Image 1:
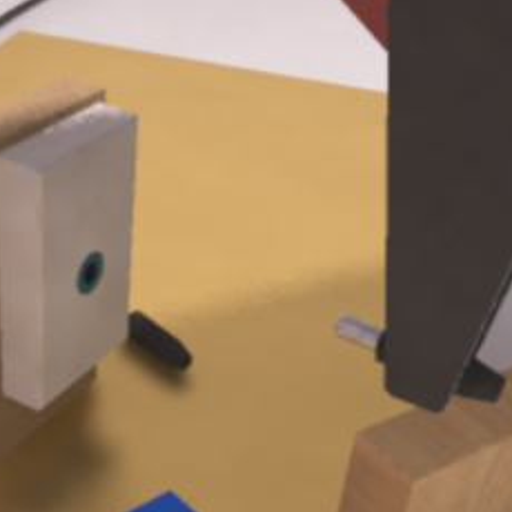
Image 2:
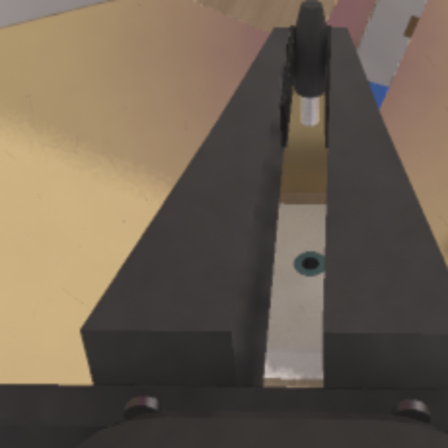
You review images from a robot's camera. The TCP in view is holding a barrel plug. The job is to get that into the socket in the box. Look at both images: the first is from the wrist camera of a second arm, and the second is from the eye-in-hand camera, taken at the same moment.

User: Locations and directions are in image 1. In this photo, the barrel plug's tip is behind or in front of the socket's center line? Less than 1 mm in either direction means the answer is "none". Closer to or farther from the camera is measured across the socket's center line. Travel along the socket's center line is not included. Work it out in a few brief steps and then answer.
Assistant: Image 1: tip at [338, 323], socket at [90, 273]
Image 2: tip at [309, 122], socket at [310, 263]
Let g be the gap along the axis, d the offset away from image 1's camera, and s the offset downward in image 1
s ≈ -9.8 mm
In image 1 it looks 55.3 mm out along the axis: 0.87 g + 0.49 d + 0.01 s = 55.3
In image 2 it looks 0.3 mm across the axis (right is positive): -0.79 d + 0.61 s = 0.3
Solving: g = 68.2 mm, d = -7.9 mm
So: In front
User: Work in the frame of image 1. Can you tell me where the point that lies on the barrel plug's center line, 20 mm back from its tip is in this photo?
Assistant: [421, 358]
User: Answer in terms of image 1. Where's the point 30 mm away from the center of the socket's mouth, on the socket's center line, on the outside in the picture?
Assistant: [190, 312]
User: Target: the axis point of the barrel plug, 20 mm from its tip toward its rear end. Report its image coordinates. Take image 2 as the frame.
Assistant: [310, 62]
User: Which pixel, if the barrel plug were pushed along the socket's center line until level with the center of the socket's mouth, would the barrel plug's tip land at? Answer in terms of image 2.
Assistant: [311, 291]
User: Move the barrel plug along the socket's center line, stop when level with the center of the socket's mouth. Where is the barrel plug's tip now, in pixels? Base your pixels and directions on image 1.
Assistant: [89, 231]
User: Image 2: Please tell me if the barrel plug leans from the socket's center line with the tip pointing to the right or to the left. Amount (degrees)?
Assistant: 2° left
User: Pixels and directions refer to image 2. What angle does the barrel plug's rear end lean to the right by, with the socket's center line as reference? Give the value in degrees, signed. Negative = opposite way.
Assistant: +2
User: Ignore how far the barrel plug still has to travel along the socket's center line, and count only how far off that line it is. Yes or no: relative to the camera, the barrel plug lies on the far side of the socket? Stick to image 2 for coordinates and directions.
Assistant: No
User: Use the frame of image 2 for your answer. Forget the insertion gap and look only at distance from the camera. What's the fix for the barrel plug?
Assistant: Move it away from the camera.
